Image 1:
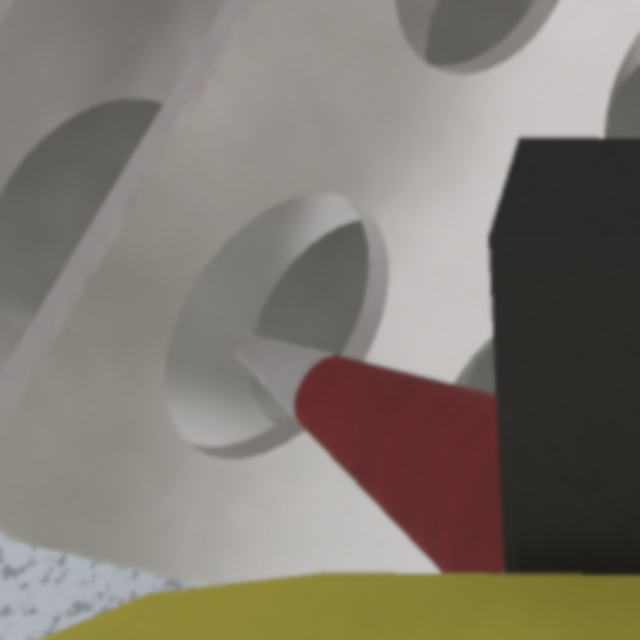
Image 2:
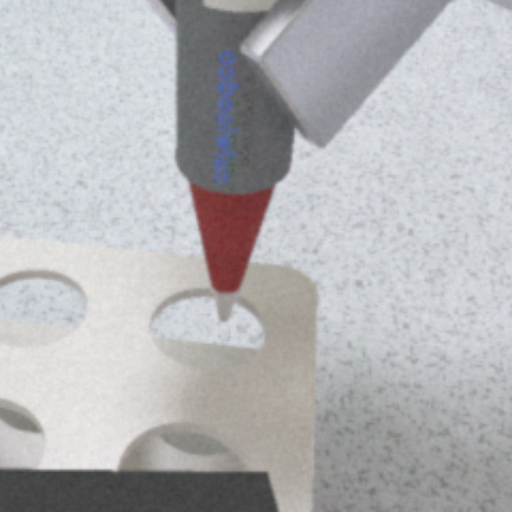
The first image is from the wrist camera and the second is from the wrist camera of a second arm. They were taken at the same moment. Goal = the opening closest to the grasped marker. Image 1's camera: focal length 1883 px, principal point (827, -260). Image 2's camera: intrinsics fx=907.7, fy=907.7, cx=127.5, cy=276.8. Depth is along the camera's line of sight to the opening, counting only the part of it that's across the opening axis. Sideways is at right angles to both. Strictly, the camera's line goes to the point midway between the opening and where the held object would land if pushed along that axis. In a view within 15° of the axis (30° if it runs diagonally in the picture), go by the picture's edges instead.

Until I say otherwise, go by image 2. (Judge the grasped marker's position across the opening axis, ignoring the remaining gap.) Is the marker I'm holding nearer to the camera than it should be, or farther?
It's farther than it should be.
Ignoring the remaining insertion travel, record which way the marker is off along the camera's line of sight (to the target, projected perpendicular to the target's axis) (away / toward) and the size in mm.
Away, 2 mm
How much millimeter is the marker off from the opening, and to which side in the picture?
3 mm to the right
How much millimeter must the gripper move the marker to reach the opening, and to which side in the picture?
3 mm to the left
